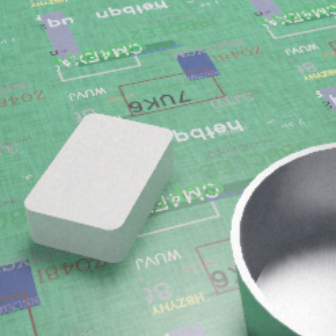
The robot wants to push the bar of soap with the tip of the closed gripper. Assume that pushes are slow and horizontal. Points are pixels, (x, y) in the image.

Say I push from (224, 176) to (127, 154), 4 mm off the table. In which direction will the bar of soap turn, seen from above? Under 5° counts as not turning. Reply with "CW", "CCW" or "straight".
CCW
